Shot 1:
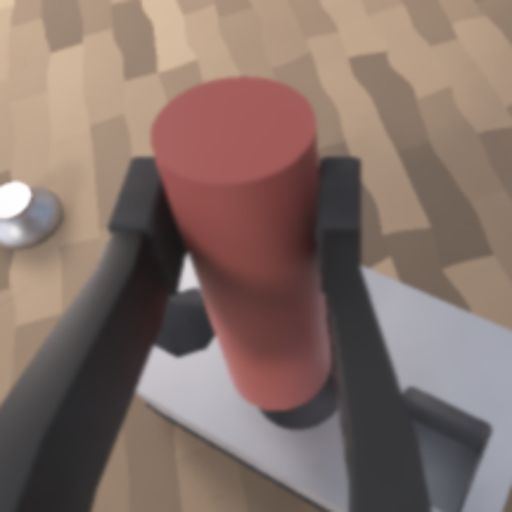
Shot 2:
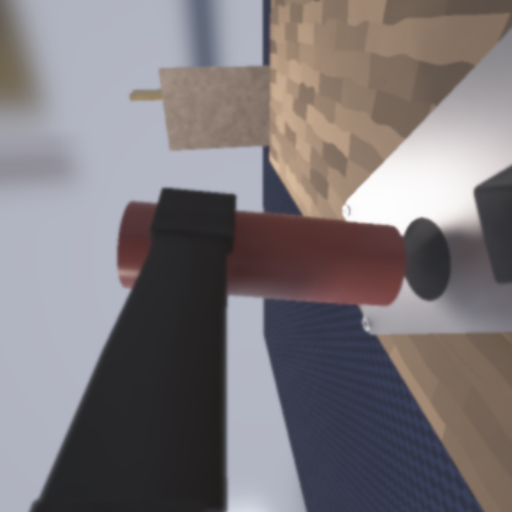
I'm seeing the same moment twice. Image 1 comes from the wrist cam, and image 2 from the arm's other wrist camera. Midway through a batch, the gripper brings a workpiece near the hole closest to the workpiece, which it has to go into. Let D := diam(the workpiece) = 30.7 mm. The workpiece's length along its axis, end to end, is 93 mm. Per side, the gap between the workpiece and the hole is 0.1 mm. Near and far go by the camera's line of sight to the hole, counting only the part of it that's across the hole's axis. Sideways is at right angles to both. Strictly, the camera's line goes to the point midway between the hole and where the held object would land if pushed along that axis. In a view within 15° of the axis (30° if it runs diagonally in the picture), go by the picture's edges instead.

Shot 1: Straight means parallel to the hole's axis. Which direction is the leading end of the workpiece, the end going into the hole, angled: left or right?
left
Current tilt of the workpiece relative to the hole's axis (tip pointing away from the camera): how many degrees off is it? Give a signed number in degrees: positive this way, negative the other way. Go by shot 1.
-5.9
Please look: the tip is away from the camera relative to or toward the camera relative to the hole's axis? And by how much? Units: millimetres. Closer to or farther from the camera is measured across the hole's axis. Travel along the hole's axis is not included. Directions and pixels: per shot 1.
Away, 4.0 mm
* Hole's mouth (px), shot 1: (300, 380)
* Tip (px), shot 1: (280, 361)
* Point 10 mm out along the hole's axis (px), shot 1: (295, 370)
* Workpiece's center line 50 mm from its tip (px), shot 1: (260, 263)
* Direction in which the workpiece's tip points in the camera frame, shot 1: [0.00, 0.66, 0.75]
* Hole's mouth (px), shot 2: (422, 258)
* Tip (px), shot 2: (385, 265)
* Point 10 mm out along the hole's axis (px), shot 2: (397, 261)
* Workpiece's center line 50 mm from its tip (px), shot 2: (252, 254)
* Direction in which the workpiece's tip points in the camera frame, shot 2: [0.99, 0.08, 0.09]
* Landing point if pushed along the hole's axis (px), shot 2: (415, 262)
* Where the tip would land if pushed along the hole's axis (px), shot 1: (286, 373)
